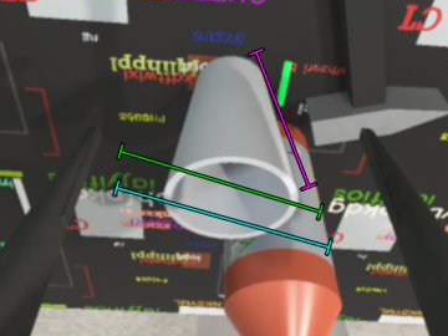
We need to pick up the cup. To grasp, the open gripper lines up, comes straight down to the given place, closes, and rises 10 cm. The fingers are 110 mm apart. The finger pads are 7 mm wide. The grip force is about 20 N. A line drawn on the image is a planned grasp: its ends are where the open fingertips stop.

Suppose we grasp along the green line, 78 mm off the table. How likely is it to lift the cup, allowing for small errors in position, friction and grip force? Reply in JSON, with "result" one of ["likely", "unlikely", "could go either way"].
{"result": "likely"}
